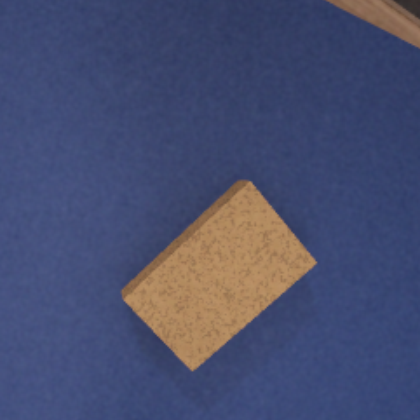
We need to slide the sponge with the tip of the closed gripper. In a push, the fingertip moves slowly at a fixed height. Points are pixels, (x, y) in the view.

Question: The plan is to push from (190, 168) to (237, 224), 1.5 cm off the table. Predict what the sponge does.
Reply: It slides, and turns clockwise by about 20° (seen from above).
